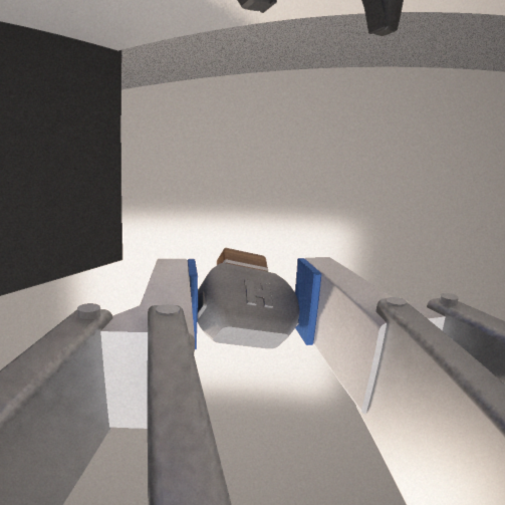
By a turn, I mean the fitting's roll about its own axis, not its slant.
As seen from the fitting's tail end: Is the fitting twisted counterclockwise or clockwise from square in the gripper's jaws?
clockwise
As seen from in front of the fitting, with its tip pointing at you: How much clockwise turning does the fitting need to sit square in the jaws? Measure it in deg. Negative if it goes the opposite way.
18
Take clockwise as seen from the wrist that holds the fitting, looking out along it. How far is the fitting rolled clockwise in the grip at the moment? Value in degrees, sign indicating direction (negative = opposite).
18
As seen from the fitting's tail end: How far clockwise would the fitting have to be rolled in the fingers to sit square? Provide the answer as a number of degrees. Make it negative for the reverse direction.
-18
